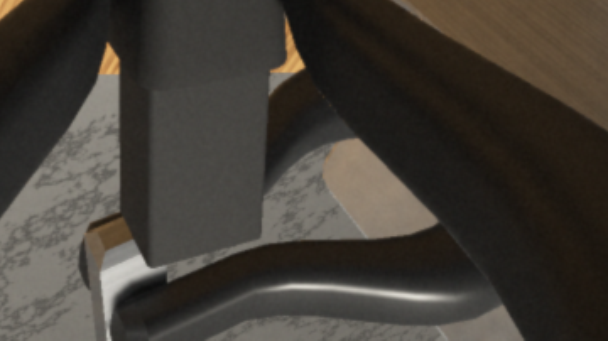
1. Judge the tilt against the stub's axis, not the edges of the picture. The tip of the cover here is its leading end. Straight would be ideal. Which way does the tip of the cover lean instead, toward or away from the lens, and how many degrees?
Toward the lens, 17.3°
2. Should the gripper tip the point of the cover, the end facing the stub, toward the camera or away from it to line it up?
Away from it
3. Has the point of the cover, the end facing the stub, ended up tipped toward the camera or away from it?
Toward the camera
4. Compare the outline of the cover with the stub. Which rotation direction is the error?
Clockwise
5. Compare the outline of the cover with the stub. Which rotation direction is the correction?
Counterclockwise
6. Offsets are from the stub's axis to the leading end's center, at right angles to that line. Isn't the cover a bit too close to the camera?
Yes
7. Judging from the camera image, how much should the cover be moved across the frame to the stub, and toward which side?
7.7 mm toward the left
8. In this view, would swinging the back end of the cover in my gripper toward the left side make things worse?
No
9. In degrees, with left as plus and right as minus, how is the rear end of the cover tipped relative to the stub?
-2.1°
